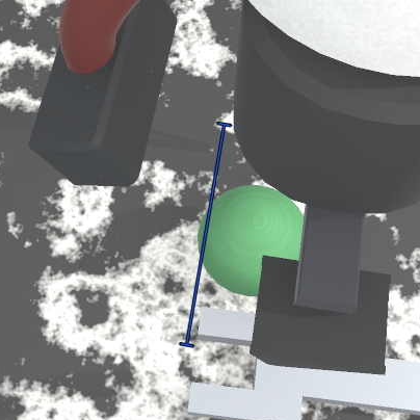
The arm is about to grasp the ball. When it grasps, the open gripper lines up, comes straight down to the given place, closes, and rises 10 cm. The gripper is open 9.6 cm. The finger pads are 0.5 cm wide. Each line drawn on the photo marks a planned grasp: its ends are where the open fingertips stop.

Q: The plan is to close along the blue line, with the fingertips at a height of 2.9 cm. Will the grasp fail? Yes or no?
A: Yes
